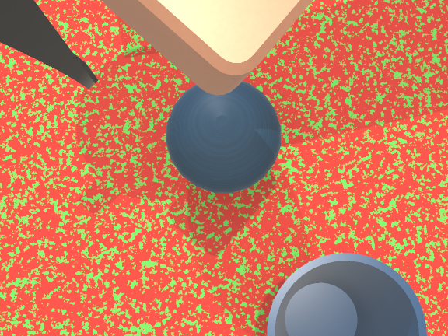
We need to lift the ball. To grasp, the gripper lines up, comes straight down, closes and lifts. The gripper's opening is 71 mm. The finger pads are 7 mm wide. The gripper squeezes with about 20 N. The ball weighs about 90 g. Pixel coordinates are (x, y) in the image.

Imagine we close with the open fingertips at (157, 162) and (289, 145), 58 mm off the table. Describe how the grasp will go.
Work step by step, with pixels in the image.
Way in: clear.
The fingers overlap it by 6 mm from their tips.
They meet a corner or a slope.
That's too steep for friction to hold.
Answer: It slips out of the fingers as they lift.
